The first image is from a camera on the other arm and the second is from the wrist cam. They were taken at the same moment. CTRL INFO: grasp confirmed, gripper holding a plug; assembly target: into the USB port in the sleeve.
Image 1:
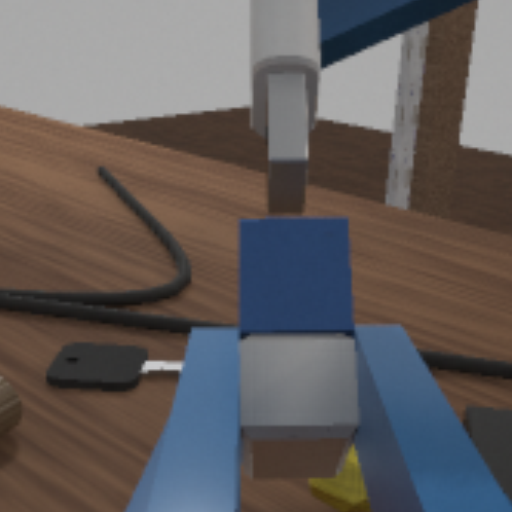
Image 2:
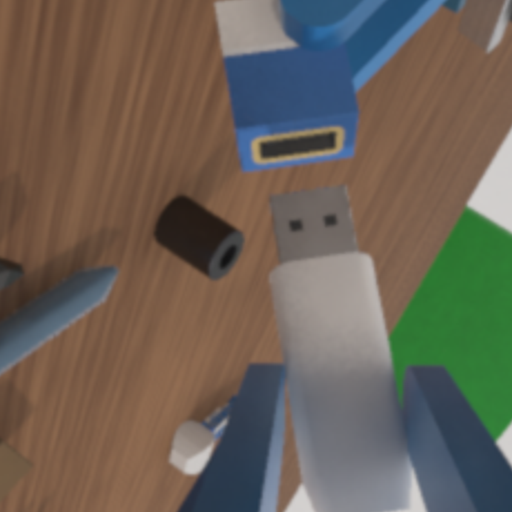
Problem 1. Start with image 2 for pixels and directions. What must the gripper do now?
It's lined up and straight, so push it straight in.

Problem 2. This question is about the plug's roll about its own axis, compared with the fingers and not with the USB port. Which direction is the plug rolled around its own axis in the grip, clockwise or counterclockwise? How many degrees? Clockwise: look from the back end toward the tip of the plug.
clockwise, 0.7 deg
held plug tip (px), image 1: (287, 189)
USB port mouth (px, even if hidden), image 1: (289, 257)
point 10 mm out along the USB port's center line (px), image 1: (287, 182)
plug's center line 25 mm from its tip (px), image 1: (282, 17)
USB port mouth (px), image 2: (297, 145)
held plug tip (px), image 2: (307, 196)
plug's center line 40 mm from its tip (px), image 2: (351, 446)
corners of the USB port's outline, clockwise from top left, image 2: (258, 141), (337, 130), (335, 149), (260, 159)
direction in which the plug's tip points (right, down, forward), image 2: [-0.16, -0.97, 0.19]
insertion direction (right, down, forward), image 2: [-0.16, -0.97, 0.19]
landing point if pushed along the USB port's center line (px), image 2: (298, 145)
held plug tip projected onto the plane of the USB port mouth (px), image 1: (289, 257)

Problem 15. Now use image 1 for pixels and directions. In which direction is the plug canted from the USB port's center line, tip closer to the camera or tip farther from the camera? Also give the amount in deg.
0.0 deg
